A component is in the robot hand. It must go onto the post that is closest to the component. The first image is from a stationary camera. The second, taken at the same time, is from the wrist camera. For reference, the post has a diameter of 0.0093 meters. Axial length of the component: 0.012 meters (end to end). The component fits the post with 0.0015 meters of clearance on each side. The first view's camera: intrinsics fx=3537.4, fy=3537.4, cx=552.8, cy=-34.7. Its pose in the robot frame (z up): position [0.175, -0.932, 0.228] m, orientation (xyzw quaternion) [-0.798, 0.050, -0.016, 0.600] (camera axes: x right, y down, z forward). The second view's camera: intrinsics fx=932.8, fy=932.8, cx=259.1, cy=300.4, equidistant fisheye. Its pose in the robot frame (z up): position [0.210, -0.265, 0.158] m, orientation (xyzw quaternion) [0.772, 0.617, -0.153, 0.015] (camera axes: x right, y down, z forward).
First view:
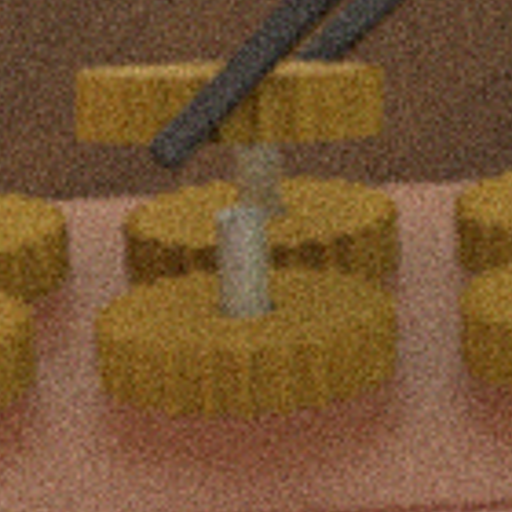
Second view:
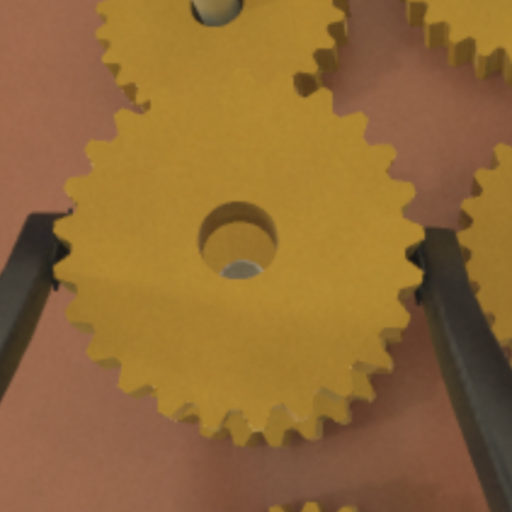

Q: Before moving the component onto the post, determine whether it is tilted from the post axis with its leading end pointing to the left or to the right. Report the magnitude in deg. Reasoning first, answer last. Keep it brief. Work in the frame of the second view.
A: Leading end at (239, 258)
10 mm back along its center line: (238, 243)
If it were straight, that would be at (226, 243)
The difference has a component of 11.4 px to the right
At about 6.36 px/mm, that's 11.4 / 6.36 = 1.8 mm
Its rear end leans asin(1.8 / 10) = 10° that way, so its leading end points to the left
Answer: 10° left

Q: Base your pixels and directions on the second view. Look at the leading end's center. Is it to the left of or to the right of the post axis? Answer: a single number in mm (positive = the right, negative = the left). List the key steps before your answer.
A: Leading end at (239, 258), post at (241, 284)
Gap along the axis ≈ 14.3 mm
Pushed straight on, it lands at (254, 275)
Its miss has a component of 13.5 px to the right
Scale that way ≈ 5.48 px/mm
Offset = 13.5 / 5.48 = 2.5 mm
Answer: 2.5
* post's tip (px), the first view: (239, 211)
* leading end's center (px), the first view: (230, 135)
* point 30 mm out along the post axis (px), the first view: (230, 56)
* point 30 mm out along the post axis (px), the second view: (202, 244)
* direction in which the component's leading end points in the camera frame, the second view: [-0.01, 0.18, 0.98]
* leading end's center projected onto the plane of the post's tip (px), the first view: (234, 208)

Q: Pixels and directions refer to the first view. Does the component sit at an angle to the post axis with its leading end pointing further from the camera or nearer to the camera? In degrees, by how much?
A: 10° nearer

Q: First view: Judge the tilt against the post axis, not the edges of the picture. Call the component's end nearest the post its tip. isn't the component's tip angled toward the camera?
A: yes

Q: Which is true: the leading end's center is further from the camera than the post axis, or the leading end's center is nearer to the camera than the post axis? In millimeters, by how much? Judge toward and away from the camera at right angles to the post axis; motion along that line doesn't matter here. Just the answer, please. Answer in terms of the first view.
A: 2.7 mm further

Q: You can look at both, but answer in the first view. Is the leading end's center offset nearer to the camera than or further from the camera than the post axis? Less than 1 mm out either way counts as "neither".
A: further
